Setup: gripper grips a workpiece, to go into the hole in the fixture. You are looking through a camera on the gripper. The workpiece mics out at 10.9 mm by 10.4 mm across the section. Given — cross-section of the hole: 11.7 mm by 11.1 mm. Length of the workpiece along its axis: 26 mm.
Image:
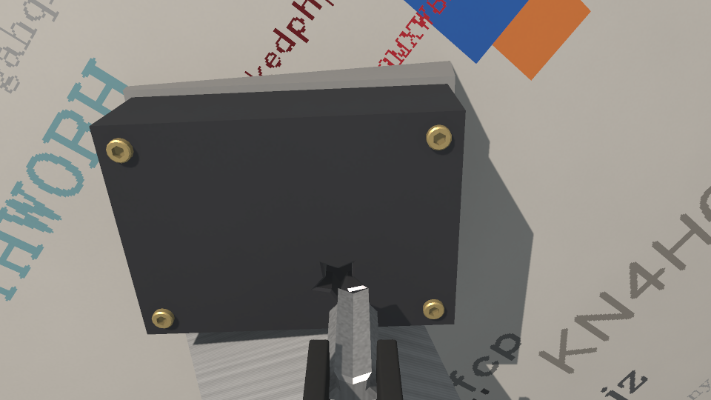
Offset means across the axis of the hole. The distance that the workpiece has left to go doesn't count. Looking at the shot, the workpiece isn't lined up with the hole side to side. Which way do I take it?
Left
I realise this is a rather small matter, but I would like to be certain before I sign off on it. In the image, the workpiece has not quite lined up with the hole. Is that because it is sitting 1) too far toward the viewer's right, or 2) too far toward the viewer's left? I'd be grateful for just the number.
1
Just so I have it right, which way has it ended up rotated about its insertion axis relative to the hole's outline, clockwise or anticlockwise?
Clockwise
